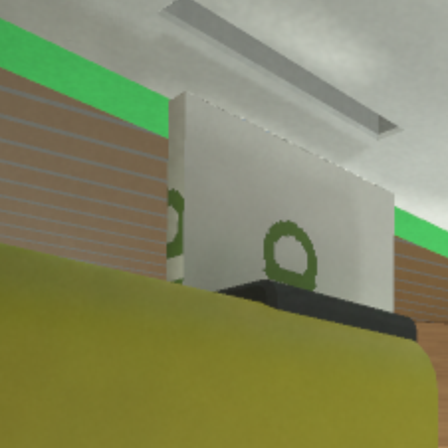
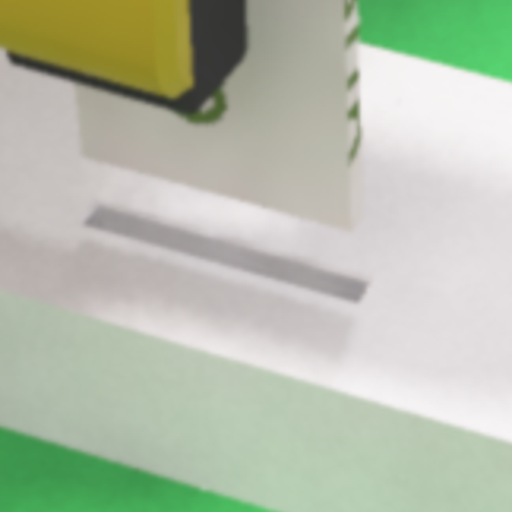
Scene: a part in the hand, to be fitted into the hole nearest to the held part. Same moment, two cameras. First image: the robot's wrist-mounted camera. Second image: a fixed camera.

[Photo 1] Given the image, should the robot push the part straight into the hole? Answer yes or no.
Yes. It's lined up and straight, so guide it straight in.
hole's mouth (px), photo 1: (298, 80)
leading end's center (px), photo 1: (297, 151)
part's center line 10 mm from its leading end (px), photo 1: (296, 266)
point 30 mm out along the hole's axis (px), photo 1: (293, 425)
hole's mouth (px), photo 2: (225, 250)
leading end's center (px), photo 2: (221, 188)
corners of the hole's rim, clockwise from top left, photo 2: (98, 201), (371, 279), (355, 300), (81, 221)
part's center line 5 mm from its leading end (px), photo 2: (218, 138)
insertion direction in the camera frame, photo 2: [-0.04, 0.79, 0.61]
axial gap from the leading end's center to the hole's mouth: 6.3 mm
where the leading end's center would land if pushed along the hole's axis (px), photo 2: (225, 249)
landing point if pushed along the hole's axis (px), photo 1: (298, 79)
